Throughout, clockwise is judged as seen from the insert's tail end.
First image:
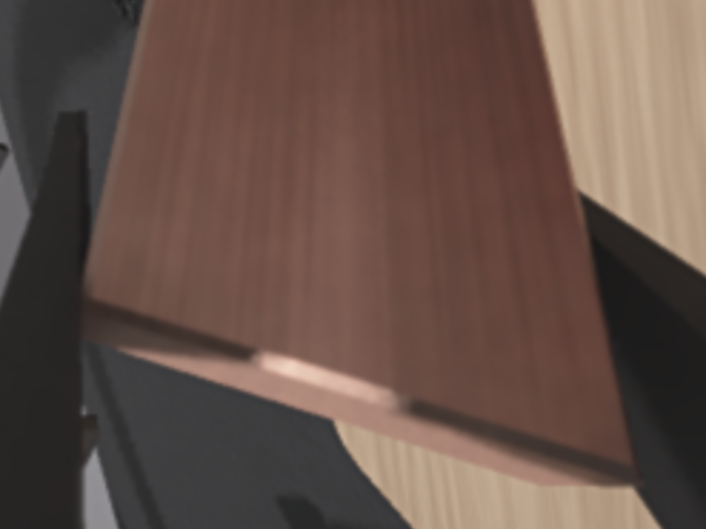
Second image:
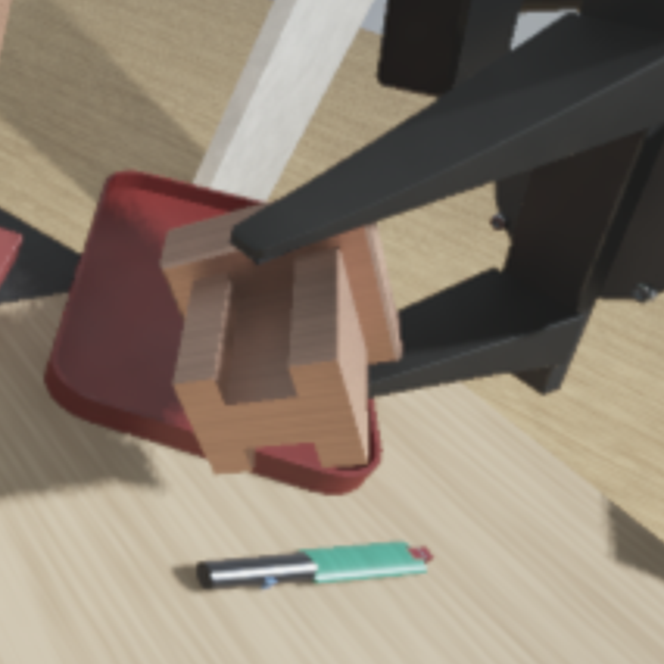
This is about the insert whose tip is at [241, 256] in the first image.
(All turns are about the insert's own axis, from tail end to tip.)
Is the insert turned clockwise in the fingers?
Yes
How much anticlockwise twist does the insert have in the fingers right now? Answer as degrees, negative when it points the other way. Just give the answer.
-15
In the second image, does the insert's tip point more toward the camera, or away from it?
Toward
